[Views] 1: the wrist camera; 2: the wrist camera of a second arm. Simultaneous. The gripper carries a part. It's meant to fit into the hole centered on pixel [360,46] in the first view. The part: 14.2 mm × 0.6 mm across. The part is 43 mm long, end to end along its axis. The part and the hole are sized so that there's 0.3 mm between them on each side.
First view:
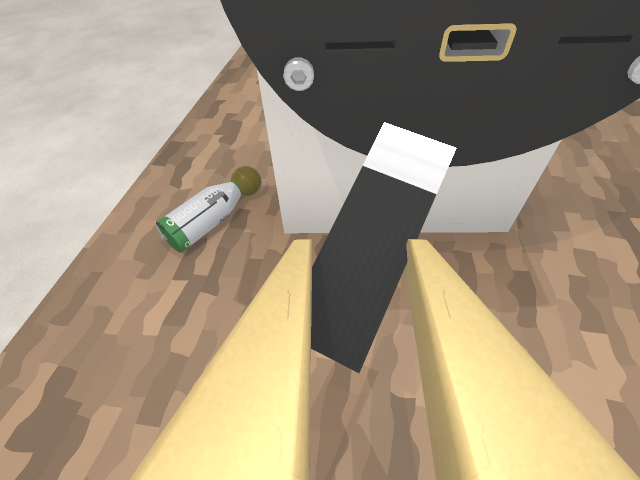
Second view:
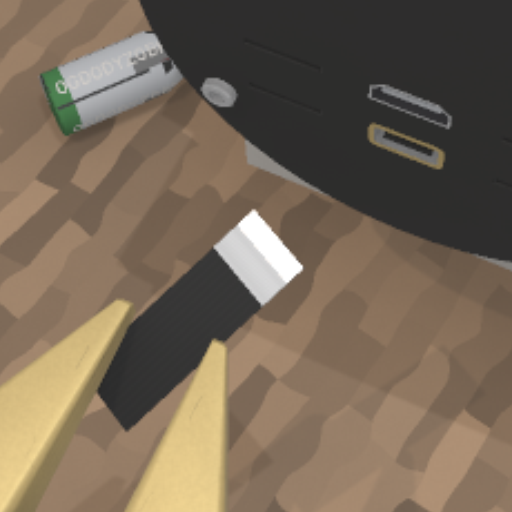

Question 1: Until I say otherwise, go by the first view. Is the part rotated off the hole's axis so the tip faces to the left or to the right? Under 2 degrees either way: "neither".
Right
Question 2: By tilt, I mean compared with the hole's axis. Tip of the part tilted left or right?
Right
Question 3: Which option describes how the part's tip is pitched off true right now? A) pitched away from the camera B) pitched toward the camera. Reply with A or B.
B
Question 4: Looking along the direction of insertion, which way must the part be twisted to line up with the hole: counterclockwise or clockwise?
counterclockwise
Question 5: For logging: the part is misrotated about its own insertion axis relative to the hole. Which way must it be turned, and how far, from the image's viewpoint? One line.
counterclockwise 2.6 degrees
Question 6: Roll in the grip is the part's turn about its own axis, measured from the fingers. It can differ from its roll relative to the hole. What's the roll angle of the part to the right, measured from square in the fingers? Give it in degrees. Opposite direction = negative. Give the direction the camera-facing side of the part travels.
-5.4
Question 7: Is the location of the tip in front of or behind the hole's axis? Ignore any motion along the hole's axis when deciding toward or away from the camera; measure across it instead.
Behind
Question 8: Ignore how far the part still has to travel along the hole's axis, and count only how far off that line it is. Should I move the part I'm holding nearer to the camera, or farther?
I should move it nearer.
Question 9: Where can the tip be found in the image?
[419, 135]
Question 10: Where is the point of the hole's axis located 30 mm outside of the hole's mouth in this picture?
[370, 123]
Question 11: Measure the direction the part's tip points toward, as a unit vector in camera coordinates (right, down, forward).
[0.44, -0.87, 0.22]
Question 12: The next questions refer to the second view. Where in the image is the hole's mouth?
[284, 98]
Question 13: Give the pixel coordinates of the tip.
[278, 238]
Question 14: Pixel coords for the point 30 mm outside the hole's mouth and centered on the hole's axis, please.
[210, 229]
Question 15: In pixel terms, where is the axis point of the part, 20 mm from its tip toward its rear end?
[197, 314]
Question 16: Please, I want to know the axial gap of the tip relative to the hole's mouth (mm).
23.7 mm
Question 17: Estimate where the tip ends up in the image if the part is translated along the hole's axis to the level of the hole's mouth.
[332, 136]
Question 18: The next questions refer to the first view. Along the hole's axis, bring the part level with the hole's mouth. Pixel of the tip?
[402, 76]
